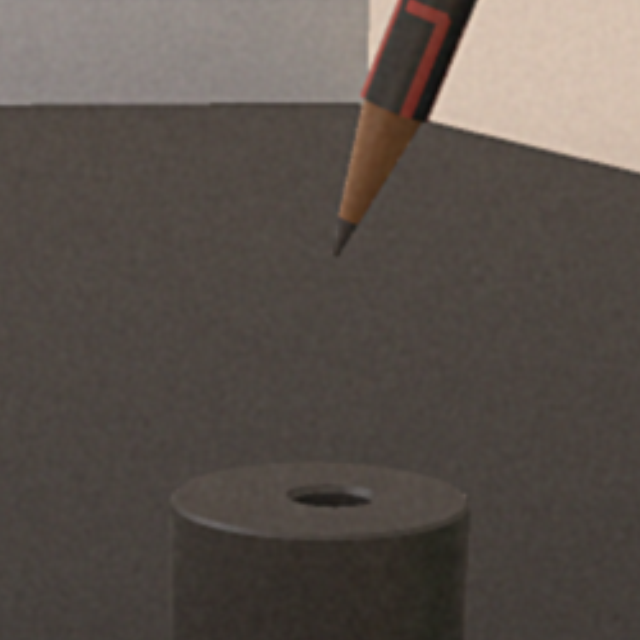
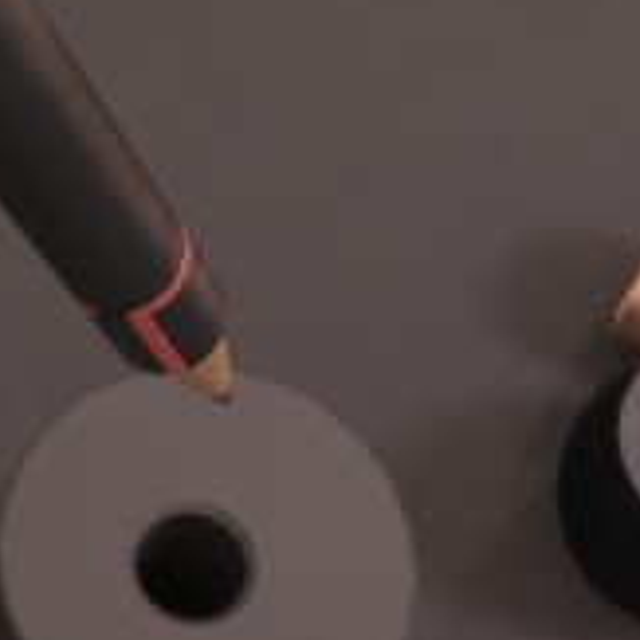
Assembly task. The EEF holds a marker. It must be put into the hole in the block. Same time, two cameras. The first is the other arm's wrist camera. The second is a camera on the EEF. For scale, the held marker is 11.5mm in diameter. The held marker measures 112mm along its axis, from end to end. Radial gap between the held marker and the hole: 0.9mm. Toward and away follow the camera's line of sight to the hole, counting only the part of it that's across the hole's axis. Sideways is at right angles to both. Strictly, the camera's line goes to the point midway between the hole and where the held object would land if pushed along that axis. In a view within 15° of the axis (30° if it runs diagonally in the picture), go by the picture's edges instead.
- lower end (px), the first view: x=334, y=255
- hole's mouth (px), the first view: x=332, y=495
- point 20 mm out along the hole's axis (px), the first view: x=334, y=376
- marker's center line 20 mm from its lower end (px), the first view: x=382, y=137
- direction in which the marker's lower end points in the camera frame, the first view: [-0.35, 0.88, 0.31]
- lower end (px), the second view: x=227, y=400
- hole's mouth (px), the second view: x=191, y=562
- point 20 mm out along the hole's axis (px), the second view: x=212, y=500
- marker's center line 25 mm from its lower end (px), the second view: x=167, y=316
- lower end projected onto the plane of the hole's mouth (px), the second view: x=183, y=537
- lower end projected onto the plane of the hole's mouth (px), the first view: x=330, y=500
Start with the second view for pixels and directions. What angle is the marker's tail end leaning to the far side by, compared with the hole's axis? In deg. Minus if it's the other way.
-11
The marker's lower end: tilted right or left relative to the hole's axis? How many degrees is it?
18° right
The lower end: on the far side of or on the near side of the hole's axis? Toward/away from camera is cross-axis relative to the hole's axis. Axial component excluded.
far side
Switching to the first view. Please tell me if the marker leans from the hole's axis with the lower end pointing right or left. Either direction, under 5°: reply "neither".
left
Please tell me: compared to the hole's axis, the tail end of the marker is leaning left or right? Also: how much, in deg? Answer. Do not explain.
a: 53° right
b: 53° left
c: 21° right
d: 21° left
c
